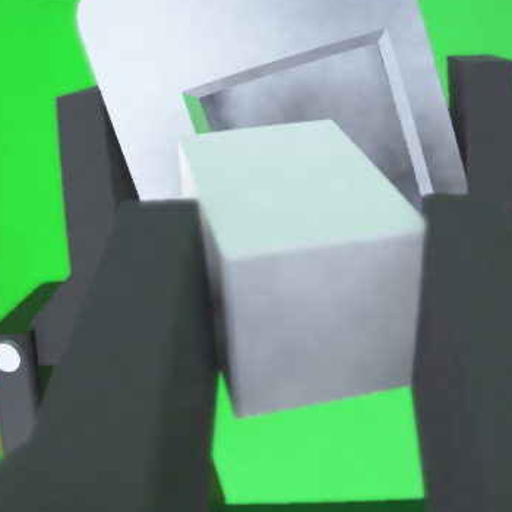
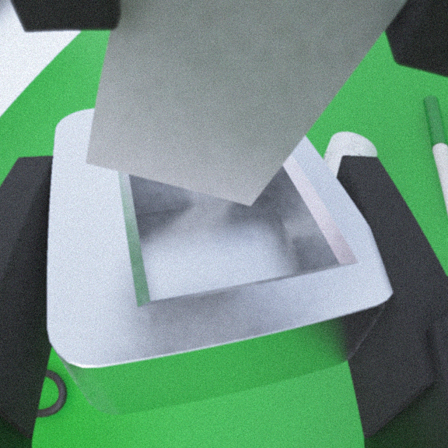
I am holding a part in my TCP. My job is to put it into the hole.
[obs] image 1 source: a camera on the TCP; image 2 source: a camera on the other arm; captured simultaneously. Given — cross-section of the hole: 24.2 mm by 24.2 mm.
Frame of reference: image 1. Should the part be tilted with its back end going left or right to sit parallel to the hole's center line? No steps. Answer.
left
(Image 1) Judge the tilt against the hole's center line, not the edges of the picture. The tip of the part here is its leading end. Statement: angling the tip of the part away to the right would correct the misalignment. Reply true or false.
true
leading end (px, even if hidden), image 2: (178, 127)
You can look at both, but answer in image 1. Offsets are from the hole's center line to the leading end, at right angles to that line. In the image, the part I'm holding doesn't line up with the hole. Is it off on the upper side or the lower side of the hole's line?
lower
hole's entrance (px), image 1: (314, 159)
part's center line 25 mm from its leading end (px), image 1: (320, 312)
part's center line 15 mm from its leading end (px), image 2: (226, 17)
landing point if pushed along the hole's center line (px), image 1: (269, 172)
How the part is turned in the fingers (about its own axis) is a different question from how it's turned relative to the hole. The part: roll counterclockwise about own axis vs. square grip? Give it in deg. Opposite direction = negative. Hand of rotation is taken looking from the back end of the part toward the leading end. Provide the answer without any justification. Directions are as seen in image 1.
-1
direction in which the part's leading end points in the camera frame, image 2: [-0.31, 0.48, 0.82]
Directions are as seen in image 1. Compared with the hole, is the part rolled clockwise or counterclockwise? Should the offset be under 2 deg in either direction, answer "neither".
clockwise
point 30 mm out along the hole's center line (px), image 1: (297, 221)
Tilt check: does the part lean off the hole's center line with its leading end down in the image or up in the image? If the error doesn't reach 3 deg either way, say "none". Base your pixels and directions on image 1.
up
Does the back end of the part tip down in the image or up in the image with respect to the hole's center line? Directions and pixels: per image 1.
down
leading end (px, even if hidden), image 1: (257, 196)
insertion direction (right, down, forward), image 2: [0.00, 0.68, 0.73]
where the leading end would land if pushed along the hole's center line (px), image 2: (181, 211)
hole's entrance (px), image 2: (225, 204)
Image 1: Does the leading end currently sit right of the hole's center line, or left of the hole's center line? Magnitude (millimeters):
left, 6 mm
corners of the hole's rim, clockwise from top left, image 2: (127, 164), (276, 144), (343, 255), (149, 293)
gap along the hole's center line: 13 mm
